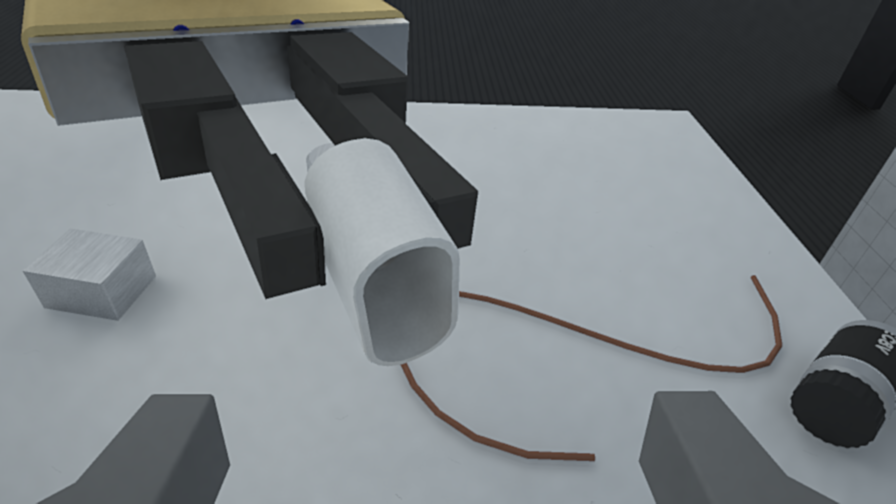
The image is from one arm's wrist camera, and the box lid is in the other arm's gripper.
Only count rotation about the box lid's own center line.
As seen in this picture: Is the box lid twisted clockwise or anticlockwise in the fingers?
anticlockwise
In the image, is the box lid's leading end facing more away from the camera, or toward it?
toward
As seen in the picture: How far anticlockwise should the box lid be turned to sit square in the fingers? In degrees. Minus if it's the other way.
-10.2
